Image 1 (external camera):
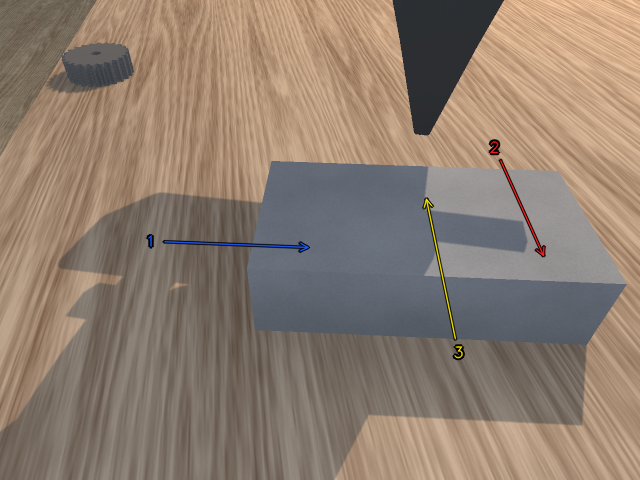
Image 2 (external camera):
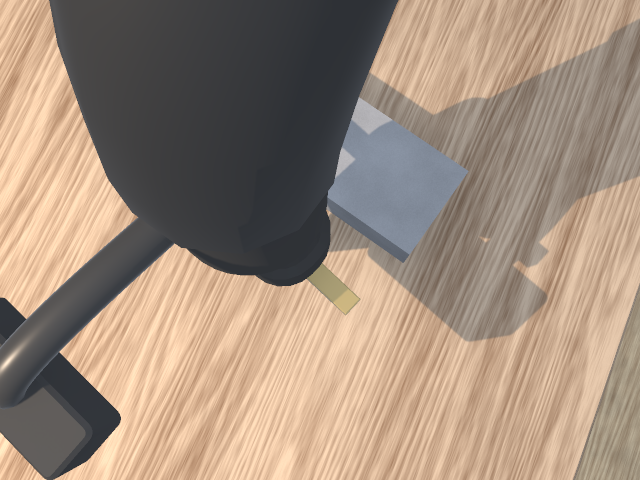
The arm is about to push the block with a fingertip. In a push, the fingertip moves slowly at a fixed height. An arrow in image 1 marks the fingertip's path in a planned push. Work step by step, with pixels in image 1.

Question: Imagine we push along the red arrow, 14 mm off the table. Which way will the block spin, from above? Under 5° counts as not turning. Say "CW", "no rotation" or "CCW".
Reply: Center of mass: [416, 245]
Path: [500, 160] to [543, 255]
Looking along the push, its line passes 47 mm left of the center of mass.
Pushing on the left turns it clockwise.
Answer: CW
